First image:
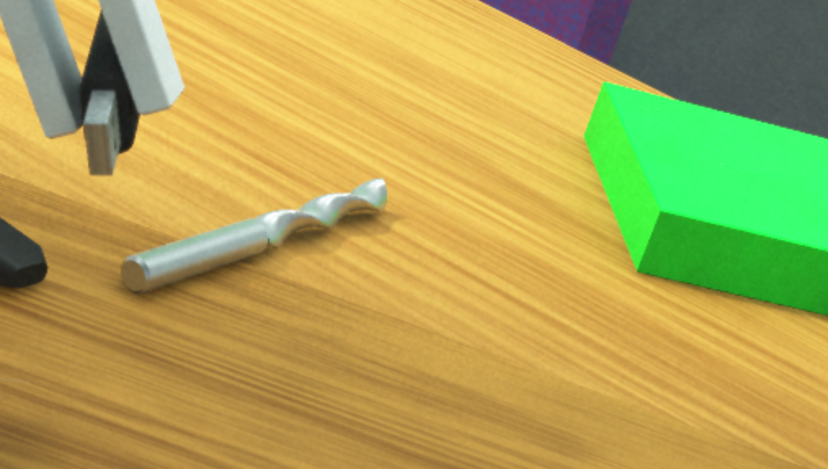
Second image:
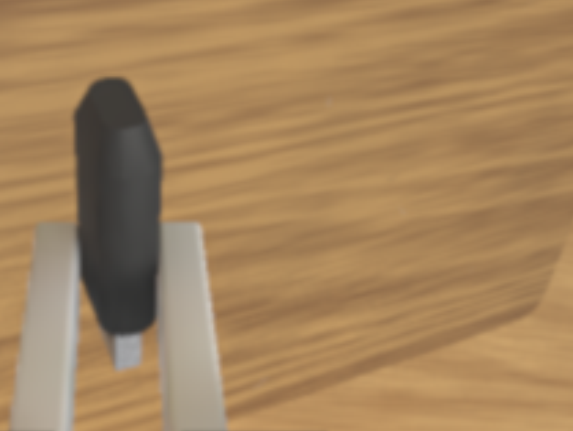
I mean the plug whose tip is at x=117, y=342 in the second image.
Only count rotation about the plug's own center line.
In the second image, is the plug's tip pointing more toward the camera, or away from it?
away

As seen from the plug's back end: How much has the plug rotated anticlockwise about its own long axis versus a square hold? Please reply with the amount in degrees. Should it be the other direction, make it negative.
17.6

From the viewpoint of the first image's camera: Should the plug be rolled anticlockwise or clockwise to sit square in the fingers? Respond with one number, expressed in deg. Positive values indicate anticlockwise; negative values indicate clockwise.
17.6

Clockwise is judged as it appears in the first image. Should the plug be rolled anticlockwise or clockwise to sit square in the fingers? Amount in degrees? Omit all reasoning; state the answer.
17.6° anticlockwise

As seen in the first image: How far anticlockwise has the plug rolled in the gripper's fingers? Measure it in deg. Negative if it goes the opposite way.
-17.6
